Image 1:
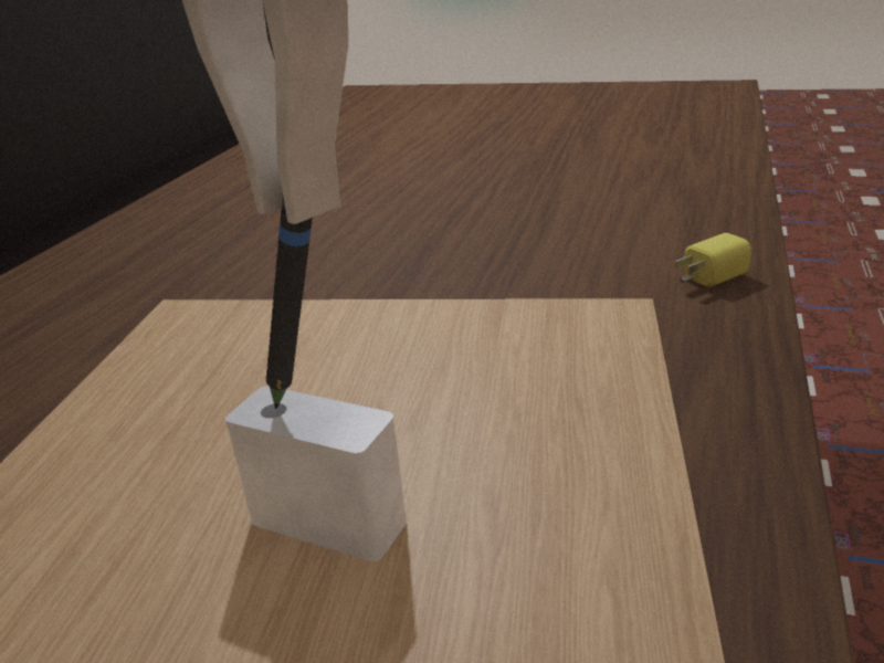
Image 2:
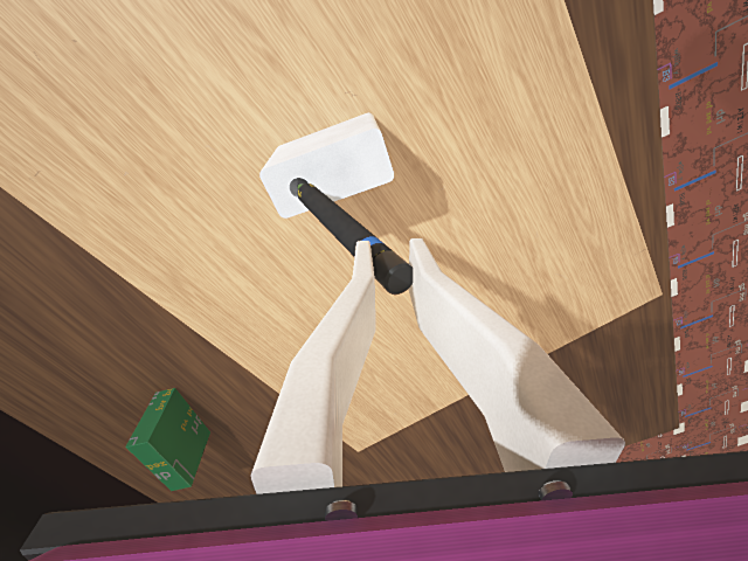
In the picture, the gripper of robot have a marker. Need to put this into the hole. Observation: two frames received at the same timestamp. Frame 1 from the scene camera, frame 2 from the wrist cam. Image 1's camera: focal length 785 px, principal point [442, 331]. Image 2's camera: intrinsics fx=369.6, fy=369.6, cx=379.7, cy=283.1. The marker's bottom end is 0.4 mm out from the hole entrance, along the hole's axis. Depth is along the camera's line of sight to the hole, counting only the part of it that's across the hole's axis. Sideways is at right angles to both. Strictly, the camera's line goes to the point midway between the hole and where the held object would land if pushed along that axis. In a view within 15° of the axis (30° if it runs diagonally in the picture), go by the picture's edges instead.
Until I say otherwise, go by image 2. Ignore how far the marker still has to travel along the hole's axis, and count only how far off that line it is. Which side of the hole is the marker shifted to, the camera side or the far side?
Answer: The camera side, 1.5 mm.
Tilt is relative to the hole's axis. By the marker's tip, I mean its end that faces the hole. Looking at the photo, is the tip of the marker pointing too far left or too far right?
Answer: It's pointing too far left.
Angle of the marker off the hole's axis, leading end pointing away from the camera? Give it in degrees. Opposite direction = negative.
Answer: 10
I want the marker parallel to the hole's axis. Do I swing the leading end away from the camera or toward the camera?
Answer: toward
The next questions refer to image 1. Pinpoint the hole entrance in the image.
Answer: [273, 410]
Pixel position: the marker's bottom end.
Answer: [276, 407]
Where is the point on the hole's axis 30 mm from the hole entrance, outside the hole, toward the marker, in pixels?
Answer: [262, 358]
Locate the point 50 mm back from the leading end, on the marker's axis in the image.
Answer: [283, 335]
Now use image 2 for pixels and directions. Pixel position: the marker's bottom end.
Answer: [298, 185]
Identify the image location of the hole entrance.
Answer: [299, 188]
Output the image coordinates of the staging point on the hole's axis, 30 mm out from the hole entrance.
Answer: [294, 204]
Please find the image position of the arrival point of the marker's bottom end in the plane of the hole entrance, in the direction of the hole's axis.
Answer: [298, 185]
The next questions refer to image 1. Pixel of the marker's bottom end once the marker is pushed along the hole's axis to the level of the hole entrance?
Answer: [276, 408]
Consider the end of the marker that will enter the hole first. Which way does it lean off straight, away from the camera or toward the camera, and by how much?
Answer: Away from the camera, 19°
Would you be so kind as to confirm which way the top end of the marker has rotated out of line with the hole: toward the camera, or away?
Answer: Toward
